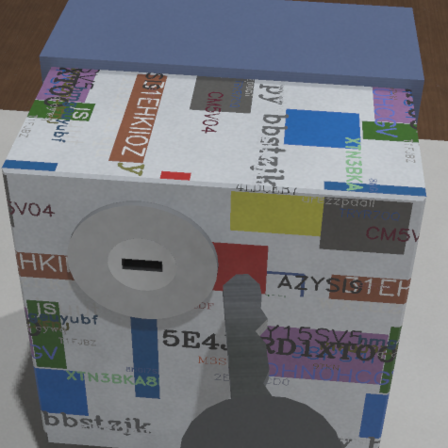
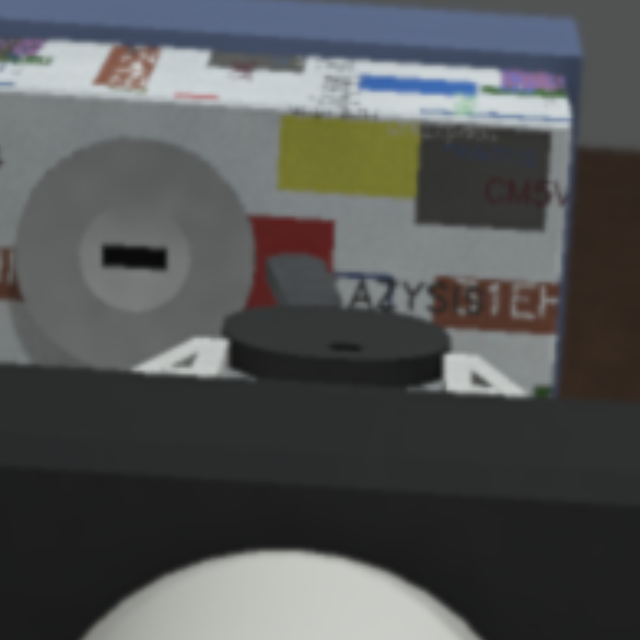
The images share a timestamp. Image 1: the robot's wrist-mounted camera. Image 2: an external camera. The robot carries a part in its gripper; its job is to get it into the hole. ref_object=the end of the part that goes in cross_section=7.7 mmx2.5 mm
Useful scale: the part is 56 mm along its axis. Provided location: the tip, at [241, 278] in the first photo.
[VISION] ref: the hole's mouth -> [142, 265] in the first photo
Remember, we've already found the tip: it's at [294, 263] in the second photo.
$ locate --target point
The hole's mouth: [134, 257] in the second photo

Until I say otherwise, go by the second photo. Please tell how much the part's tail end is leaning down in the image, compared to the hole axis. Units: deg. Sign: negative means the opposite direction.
1
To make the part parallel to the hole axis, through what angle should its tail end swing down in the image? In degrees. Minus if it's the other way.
-1
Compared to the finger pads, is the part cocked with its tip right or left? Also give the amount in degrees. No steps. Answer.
left, 8°
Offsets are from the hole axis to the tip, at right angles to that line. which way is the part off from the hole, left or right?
right
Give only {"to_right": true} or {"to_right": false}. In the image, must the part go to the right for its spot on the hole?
{"to_right": false}
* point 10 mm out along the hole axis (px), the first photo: [133, 300]
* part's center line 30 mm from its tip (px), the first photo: [254, 402]
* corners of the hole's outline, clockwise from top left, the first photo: [121, 258], [162, 261], [162, 272], [122, 269]
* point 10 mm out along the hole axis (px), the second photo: [128, 273]
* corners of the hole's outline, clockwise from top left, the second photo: [102, 243], [167, 248], [166, 270], [101, 266]
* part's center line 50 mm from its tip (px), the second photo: [343, 361]
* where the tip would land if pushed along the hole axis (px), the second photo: [295, 258]
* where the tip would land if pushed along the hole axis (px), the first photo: [243, 267]
